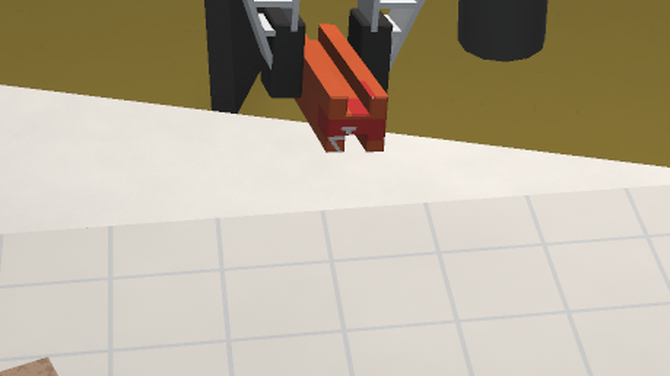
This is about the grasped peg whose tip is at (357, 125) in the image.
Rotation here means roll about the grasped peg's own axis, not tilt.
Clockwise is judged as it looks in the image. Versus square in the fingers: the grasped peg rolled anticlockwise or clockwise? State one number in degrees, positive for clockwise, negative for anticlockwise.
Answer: 0
